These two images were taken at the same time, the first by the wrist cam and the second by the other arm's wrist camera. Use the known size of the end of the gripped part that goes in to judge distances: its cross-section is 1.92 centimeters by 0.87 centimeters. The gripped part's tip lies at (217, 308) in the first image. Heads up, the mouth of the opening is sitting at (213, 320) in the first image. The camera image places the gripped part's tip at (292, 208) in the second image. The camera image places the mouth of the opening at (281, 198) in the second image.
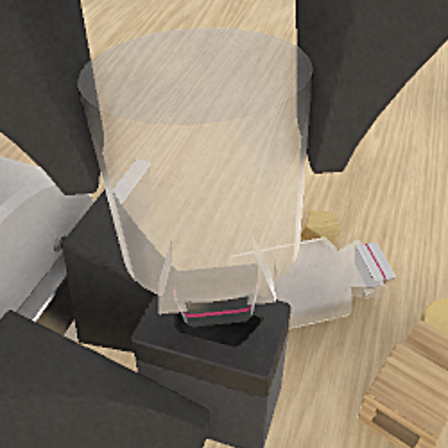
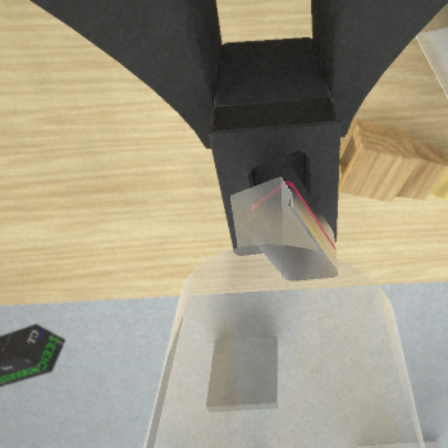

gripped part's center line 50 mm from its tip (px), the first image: (202, 131)
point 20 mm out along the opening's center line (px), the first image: (212, 259)
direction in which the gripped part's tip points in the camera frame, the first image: [0.01, 0.72, 0.70]
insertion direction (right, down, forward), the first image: [-0.03, 0.76, 0.65]
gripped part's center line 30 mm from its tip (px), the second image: (294, 394)
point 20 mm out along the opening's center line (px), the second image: (290, 299)
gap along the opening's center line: 2.3 mm
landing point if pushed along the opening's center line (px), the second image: (291, 198)
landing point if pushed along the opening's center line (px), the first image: (218, 315)
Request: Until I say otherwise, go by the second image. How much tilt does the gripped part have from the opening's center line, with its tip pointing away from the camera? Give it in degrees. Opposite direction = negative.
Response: 1.3
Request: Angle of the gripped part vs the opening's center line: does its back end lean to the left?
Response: yes
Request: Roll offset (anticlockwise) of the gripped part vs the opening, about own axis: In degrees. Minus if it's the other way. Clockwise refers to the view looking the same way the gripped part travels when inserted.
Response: 23.5
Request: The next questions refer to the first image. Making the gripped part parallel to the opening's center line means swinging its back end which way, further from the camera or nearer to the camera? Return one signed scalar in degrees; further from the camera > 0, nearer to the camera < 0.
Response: 3.7
